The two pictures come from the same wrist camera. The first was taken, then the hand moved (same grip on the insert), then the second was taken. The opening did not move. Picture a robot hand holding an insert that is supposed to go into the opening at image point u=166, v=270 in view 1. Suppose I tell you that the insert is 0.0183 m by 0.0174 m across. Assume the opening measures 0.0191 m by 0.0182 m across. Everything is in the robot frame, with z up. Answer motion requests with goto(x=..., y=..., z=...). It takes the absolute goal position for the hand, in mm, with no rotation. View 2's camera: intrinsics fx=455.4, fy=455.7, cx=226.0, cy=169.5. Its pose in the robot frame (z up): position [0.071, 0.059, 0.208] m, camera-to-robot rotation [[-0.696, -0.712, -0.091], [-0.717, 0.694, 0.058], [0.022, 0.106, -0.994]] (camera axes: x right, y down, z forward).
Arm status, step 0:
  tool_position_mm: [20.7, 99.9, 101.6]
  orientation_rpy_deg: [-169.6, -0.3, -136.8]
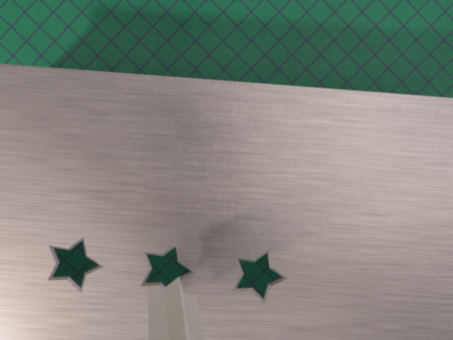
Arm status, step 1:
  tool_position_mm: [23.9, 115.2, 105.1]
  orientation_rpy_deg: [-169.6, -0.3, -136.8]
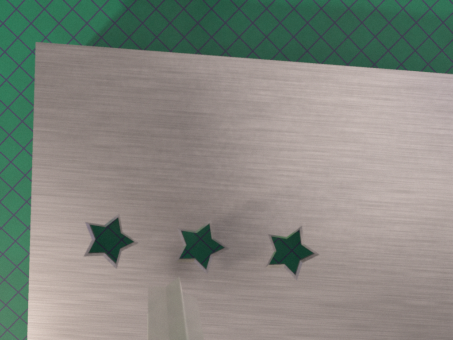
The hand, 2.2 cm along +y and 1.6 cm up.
goto(x=23.9, y=137.2, z=121.1)
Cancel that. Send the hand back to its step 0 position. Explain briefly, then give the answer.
Now at [23.9, 115.2, 105.1]
Move by [-3.2, -15.3, -3.5]
x: 23.9 - 3.2 = 20.7
y: 115.2 - 15.3 = 99.9
z: 105.1 - 3.5 = 101.6
Final answer: goto(x=20.7, y=99.9, z=101.6)
